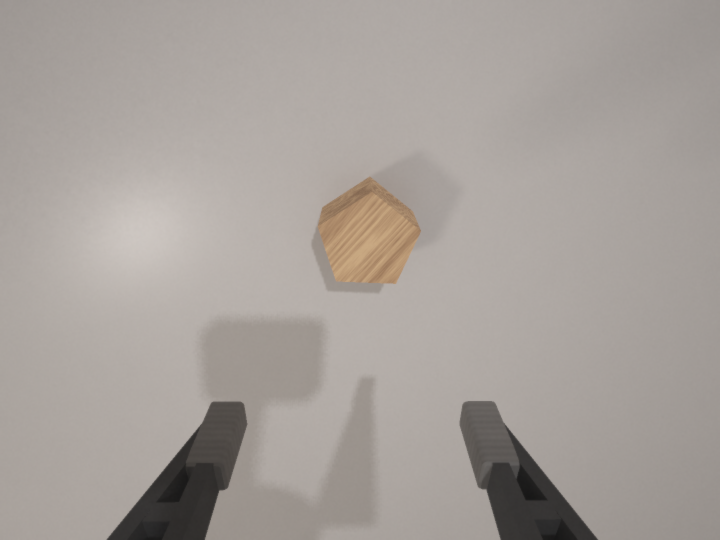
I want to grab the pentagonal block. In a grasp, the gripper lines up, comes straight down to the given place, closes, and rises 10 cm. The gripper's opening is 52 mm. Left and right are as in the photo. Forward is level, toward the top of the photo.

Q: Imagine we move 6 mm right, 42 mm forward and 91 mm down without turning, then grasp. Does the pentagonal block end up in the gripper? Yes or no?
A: No
